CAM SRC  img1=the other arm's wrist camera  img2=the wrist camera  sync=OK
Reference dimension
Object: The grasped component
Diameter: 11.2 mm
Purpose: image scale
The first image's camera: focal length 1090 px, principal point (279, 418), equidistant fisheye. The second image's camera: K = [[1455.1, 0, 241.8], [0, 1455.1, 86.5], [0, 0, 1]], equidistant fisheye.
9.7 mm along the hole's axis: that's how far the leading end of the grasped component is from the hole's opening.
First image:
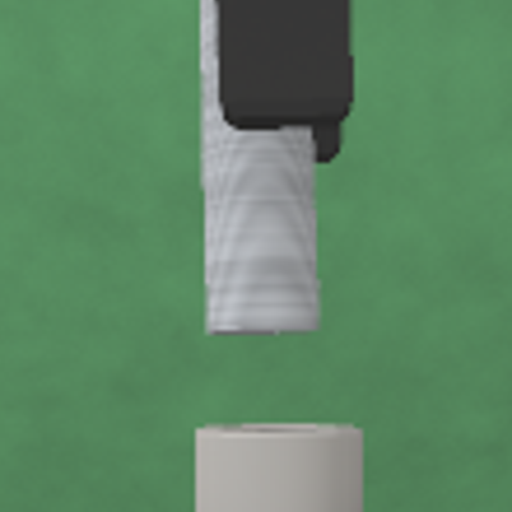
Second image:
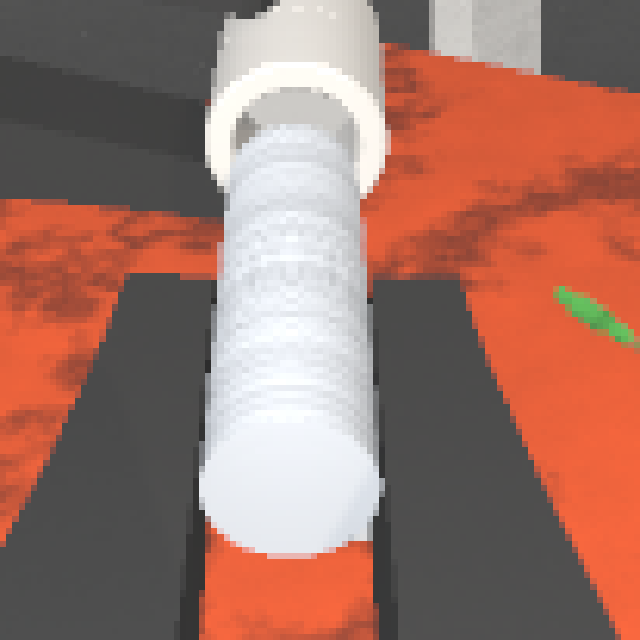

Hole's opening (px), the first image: (279, 428)
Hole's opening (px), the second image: (296, 146)
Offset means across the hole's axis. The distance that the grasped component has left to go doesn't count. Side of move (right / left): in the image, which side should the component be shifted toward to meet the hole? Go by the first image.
Right
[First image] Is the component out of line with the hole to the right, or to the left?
left
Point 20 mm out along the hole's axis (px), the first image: (279, 228)
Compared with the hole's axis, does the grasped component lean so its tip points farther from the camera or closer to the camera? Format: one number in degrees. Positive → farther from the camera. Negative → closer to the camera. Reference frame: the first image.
-1
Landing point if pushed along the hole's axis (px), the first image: (263, 428)
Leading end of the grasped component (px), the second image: (293, 183)
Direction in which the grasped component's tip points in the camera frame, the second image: [0.04, -0.41, 0.91]
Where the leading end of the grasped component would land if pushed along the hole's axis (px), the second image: (295, 131)
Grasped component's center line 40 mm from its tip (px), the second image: (290, 483)
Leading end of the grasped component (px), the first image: (263, 331)
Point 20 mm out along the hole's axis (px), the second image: (290, 264)
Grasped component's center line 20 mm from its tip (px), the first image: (257, 135)
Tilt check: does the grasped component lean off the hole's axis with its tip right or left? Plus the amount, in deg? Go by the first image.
Right, 2 deg
